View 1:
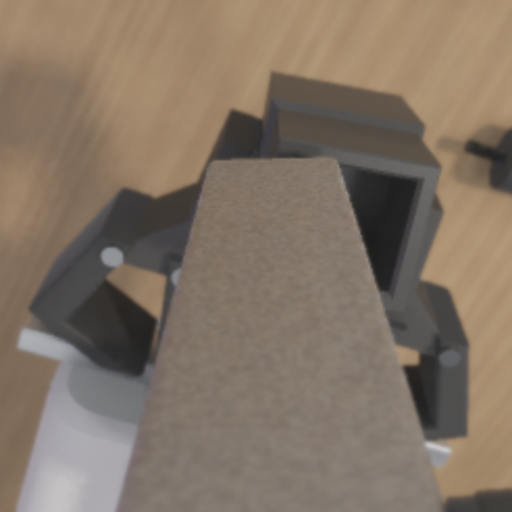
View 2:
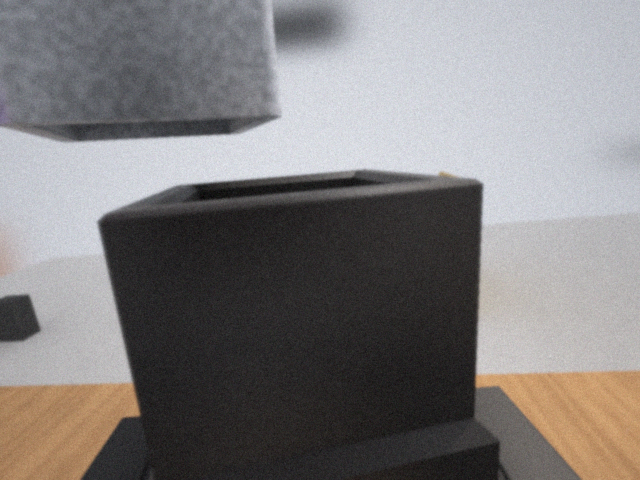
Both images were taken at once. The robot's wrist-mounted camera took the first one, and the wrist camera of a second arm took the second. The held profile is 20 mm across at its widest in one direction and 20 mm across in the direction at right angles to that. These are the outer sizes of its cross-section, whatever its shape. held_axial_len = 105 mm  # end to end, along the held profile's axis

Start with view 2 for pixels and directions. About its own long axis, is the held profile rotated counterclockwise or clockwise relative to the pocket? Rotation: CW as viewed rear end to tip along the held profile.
counterclockwise
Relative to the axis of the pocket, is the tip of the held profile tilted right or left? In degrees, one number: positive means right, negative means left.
0
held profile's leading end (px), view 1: (274, 220)
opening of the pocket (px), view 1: (343, 229)
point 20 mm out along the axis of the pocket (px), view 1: (357, 282)
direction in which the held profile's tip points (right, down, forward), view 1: [0.00, -0.30, 0.96]
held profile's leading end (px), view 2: (158, 130)
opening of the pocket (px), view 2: (286, 182)
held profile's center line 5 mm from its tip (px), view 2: (149, 76)
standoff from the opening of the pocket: 6.0 mm
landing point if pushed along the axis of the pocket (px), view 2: (169, 191)
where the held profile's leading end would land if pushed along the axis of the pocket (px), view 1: (274, 207)
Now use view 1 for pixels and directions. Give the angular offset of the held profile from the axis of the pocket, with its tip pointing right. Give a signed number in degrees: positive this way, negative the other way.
0
